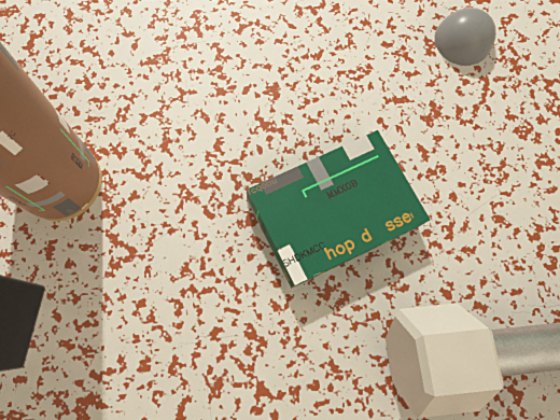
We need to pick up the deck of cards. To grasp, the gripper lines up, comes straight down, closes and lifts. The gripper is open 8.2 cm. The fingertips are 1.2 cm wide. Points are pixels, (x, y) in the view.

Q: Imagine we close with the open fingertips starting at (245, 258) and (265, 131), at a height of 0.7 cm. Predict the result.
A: It slips out as the fingers close.
